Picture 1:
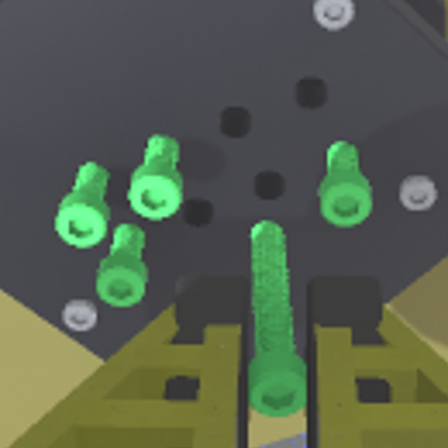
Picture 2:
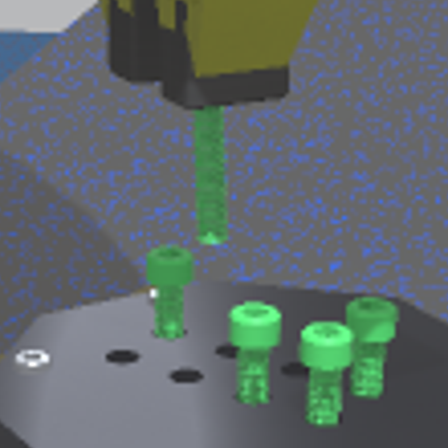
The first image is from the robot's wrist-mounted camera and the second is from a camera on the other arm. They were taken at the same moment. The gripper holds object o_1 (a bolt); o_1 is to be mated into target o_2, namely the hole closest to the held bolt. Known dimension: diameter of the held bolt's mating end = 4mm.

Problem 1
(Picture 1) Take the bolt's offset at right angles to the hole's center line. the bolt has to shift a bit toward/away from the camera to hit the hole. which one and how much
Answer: away, 3.3 mm
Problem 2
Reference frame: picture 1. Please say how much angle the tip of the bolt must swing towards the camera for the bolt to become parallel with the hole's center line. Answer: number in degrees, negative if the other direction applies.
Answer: +1
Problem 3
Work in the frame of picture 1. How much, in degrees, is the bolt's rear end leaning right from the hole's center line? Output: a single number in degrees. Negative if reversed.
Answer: +3
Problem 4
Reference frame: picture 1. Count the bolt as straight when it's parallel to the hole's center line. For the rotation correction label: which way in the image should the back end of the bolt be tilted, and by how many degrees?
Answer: Left, 3°
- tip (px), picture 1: (267, 234)
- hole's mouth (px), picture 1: (268, 185)
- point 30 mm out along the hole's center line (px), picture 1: (265, 331)
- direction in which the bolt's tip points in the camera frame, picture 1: [-0.05, -0.60, 0.80]
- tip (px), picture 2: (212, 239)
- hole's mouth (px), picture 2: (231, 350)
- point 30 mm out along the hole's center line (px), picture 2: (236, 126)
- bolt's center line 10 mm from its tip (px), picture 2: (210, 161)
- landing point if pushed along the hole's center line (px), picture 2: (210, 355)
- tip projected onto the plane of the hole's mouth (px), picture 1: (268, 164)
